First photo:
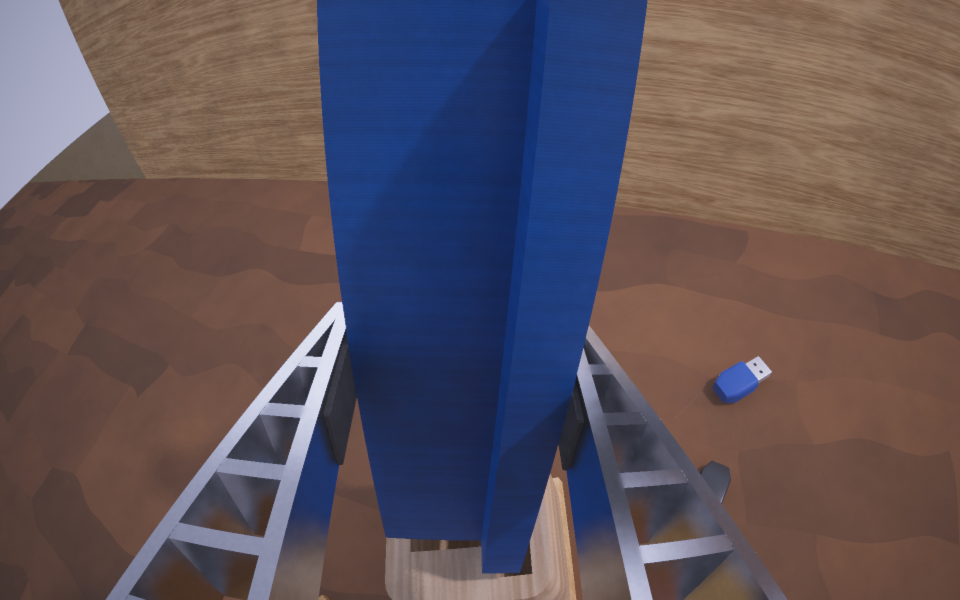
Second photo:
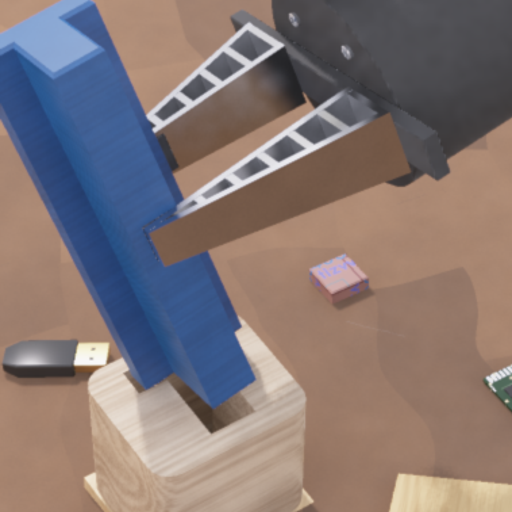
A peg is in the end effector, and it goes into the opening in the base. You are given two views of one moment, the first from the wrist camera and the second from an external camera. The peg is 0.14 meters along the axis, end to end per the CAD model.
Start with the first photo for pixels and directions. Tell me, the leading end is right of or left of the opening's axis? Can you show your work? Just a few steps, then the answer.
Leading end at (451, 517), opening at (467, 522)
Gap along the axis ≈ 9.3 mm
Pushed straight in, it lands at (460, 525)
Its miss has a component of 6.6 px left
Scale that way ≈ 2.96 px/mm
Offset = 6.6 / 2.96 = 2.2 mm
Final answer: left
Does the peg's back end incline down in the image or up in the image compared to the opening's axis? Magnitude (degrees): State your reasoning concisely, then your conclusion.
Leading end at (451, 517)
50 mm back along its center line: (453, 415)
If it were straight, that would be at (384, 453)
The difference has a component of 38.7 px up in the image
At about 3.87 px/mm, that's 38.7 / 3.87 = 10.0 mm
Its back end leans asin(10.0 / 50) = 12° that way, so its leading end points down in the image
Final answer: up, 12°
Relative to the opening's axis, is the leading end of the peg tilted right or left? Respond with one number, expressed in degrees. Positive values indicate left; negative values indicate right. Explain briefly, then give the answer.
Leading end at (451, 517)
50 mm back along its center line: (453, 415)
If it were straight, that would be at (384, 453)
The difference has a component of 61.9 px right
At about 4.09 px/mm, that's 61.9 / 4.09 = 15.1 mm
Its back end leans asin(15.1 / 50) = 18° that way, so its leading end points left
Final answer: 18
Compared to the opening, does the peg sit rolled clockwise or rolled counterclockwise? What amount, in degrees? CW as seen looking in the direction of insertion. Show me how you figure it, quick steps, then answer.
Across its leading end, its midline runs from (392, 515) to (511, 517)
Matched to the opening, that would run from (392, 515) to (511, 517)
So it's rolled about 0°
Final answer: 0°
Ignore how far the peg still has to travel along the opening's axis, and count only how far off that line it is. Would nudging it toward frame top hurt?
No
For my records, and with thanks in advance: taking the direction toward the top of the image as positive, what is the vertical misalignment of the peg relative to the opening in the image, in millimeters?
-1.0 mm
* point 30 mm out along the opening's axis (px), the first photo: (436, 492)
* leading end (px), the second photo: (208, 371)
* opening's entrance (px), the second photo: (202, 385)
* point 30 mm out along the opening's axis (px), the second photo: (201, 329)
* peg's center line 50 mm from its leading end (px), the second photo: (156, 263)
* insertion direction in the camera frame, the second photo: [-0.17, 0.71, 0.69]
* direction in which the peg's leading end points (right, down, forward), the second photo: [0.19, 0.77, 0.61]
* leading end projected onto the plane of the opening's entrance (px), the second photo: (208, 388)
